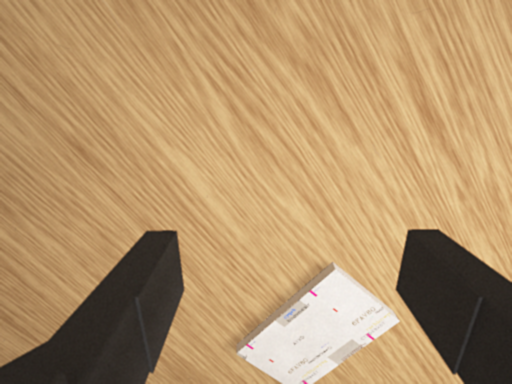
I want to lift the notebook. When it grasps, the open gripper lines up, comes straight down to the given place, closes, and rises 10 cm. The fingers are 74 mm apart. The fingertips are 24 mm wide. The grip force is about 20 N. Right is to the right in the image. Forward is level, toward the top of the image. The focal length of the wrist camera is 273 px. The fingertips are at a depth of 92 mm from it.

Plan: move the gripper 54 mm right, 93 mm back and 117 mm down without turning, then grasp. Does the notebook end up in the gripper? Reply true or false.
false

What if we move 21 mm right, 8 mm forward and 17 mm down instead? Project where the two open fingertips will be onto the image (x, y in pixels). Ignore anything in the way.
(246, 217) and (439, 217)

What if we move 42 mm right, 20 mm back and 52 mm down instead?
(287, 236) and (424, 235)

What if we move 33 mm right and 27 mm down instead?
(275, 224) and (448, 224)

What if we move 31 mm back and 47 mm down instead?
(209, 258) and (347, 258)
